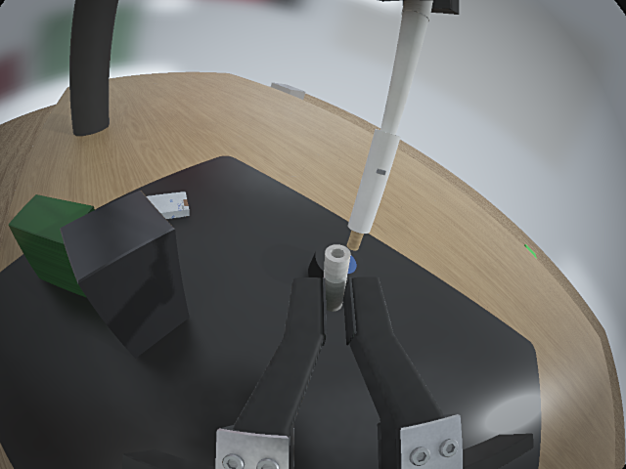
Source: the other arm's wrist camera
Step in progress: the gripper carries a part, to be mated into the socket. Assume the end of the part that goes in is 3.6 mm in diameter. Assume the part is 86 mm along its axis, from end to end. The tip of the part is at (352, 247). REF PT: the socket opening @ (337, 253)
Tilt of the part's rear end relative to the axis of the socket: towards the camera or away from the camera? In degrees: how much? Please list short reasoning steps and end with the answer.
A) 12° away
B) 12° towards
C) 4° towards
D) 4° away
If it were straight, the part would be seen about 49° from end-on
It's seen about 61° from end-on
Its rear end leans 61 - 49 = 12° away from the camera, so its tip points towards the camera
So: A
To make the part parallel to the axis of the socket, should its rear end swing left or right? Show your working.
Tip at (352, 247)
50 mm back along its center line: (403, 72)
If it were straight, that would be at (372, 60)
The difference has a component of 36.2 px right
At about 4.48 px/mm, that's 36.2 / 4.48 = 8.1 mm
Its rear end leans asin(8.1 / 50) = 9° that way, so its tip points left
So: Left
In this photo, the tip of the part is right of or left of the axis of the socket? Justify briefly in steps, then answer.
Tip at (352, 247), socket at (337, 253)
Gap along the axis ≈ 1.4 mm
Pushed straight in, it lands at (351, 250)
Its miss has a component of 13.7 px right
Scale that way ≈ 3.38 px/mm
Offset = 13.7 / 3.38 = 4.1 mm
So: Right
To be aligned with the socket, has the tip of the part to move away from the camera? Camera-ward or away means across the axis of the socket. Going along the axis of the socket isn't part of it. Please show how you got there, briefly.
Tip at (352, 247), socket at (337, 253)
Gap along the axis ≈ 1.4 mm
Pushed straight in, it lands at (351, 250)
Its miss has a component of 4.1 px away from the camera
Scale that way ≈ 2.27 px/mm
Offset = 4.1 / 2.27 = 1.8 mm
So: No
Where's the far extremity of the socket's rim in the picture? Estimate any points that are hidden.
(338, 248)
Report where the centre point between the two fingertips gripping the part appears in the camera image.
(417, 4)
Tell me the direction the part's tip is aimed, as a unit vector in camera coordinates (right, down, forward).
[-0.19, 0.84, 0.50]
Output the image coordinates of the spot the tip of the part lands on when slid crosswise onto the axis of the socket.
(338, 249)
